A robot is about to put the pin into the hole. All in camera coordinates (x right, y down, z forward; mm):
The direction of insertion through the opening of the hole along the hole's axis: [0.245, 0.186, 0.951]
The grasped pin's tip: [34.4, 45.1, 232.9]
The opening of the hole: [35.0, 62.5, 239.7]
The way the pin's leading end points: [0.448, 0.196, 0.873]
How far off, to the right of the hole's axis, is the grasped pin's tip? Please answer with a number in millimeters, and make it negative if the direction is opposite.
+2

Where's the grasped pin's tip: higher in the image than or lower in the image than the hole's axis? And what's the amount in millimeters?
16 mm higher

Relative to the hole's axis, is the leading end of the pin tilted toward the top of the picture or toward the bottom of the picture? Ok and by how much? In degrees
1 degree down

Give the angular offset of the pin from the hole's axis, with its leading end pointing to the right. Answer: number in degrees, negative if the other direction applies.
+12
